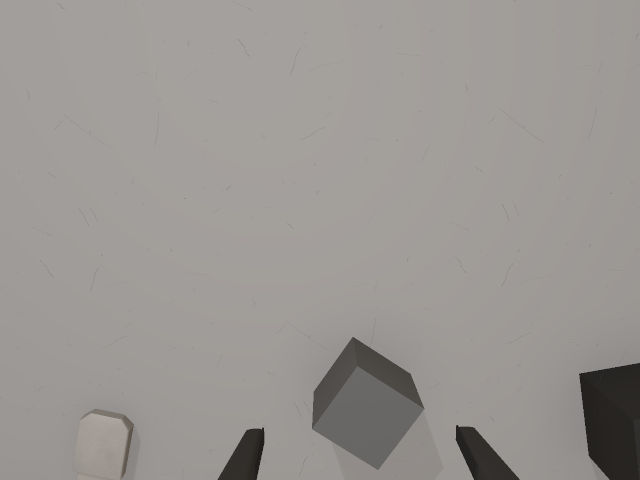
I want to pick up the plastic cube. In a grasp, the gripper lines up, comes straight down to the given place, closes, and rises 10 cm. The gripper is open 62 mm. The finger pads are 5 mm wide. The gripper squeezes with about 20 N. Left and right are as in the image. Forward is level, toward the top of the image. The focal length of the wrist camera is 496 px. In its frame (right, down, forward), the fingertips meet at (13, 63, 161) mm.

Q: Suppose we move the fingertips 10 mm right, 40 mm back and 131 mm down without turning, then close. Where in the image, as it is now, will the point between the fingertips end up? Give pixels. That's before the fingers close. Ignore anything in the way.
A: (360, 374)

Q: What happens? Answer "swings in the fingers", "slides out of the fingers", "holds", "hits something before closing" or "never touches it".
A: slides out of the fingers

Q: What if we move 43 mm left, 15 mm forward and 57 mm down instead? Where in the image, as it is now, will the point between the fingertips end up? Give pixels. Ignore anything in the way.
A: (252, 328)

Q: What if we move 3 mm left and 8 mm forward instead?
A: (350, 410)

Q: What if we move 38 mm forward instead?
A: (361, 320)

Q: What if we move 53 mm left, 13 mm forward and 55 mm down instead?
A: (228, 335)

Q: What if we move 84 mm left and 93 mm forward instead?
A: (78, 139)

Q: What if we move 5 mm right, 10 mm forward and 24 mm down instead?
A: (368, 371)
